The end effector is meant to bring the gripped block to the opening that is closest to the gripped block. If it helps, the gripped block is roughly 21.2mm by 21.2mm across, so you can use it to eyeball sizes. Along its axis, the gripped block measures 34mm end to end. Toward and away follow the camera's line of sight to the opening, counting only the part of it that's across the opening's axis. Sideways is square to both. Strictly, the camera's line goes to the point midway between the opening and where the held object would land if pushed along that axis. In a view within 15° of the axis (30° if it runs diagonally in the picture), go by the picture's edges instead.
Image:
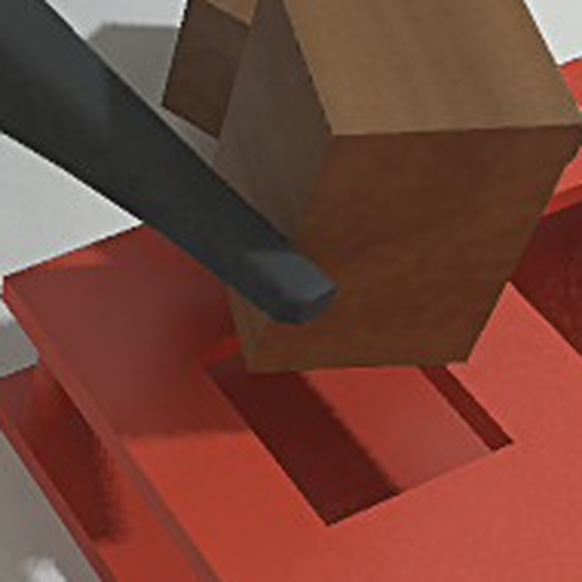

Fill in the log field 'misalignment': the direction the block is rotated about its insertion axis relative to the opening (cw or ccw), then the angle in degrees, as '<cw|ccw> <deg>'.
cw 22.2
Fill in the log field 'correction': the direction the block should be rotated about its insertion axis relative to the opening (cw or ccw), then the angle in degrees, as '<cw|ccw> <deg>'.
ccw 22.2
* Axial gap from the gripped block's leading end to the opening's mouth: 8.9 mm
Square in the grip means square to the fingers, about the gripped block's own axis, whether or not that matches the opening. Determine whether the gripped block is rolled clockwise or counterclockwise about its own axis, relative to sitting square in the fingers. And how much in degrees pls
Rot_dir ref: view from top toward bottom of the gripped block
30.1° clockwise
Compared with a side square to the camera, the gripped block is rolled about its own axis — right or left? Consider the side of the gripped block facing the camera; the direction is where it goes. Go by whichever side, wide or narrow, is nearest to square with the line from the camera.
Right
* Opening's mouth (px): (348, 396)
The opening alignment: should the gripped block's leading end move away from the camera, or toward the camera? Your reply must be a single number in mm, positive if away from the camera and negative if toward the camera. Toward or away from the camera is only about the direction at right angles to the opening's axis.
-5.4
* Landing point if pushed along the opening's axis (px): (306, 335)
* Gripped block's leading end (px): (327, 282)
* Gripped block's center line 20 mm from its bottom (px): (378, 149)
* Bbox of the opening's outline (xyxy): [190, 279, 514, 527]
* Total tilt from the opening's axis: 0.6°
